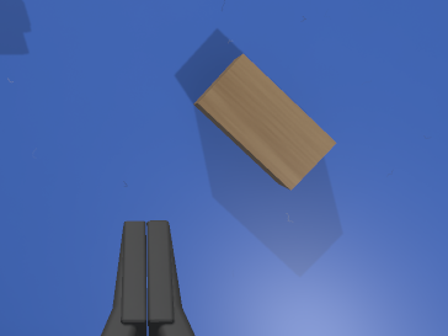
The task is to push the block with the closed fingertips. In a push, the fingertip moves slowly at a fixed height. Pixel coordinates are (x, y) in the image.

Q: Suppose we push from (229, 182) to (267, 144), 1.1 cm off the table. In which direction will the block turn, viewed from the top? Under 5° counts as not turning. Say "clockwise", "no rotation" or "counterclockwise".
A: counterclockwise
